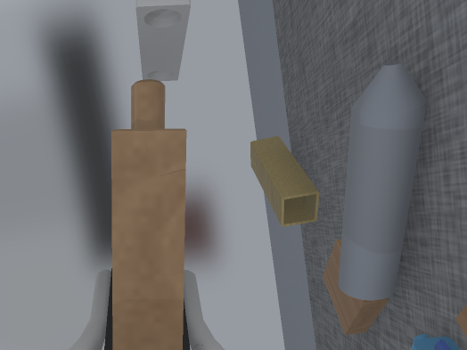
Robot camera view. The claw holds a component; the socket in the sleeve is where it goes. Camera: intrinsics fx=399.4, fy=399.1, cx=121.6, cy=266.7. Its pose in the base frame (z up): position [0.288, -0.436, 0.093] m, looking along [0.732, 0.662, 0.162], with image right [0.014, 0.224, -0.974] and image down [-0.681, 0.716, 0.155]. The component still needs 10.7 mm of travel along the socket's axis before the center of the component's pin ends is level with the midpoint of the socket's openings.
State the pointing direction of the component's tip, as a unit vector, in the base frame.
[0.58, -0.80, -0.17]
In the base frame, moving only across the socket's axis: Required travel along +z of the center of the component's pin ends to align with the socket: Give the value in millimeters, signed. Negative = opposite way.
-3.6
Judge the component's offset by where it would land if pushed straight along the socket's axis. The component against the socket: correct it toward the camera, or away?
toward the camera
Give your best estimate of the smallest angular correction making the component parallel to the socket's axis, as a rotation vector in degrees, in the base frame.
[0, 0, 0]
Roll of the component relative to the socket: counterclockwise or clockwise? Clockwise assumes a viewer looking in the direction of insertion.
clockwise
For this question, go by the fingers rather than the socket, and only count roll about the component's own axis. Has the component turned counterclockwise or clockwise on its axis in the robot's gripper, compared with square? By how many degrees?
0°
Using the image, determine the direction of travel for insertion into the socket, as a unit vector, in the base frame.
[0.58, -0.80, -0.17]
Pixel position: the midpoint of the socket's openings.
x=161, y=51
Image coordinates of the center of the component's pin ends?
x=146, y=104
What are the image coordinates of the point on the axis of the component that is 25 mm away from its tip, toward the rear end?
x=146, y=208
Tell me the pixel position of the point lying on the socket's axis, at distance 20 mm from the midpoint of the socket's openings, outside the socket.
x=160, y=141
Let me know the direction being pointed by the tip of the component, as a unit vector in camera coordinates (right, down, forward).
[0.00, -0.99, -0.14]
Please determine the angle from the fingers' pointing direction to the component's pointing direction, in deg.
60°
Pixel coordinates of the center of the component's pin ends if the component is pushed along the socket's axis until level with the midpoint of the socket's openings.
x=146, y=58
